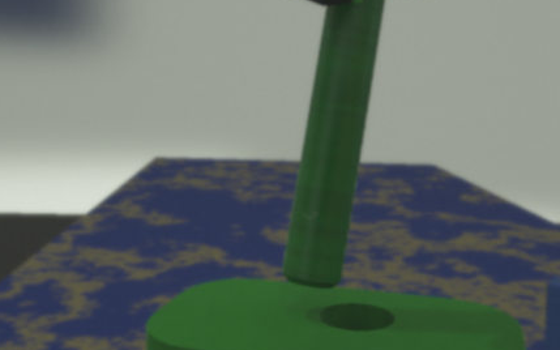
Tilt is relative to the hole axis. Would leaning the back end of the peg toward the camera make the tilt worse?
No

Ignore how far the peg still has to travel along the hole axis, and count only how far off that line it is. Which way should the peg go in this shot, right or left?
It should go right.

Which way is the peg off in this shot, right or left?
It's off to the left.

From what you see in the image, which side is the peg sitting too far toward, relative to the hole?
The left

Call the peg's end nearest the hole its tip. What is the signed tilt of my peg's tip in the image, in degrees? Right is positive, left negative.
-7°

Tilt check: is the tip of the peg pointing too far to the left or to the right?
left
